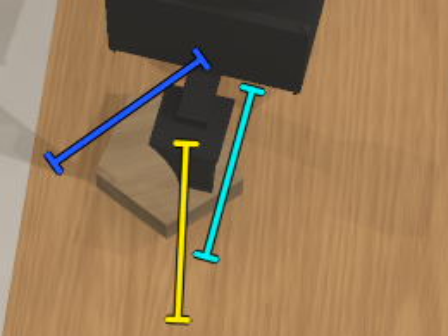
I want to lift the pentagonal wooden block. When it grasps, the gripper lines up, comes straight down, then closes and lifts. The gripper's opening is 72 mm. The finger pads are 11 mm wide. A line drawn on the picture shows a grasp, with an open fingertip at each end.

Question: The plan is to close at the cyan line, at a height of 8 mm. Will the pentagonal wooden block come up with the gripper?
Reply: No.
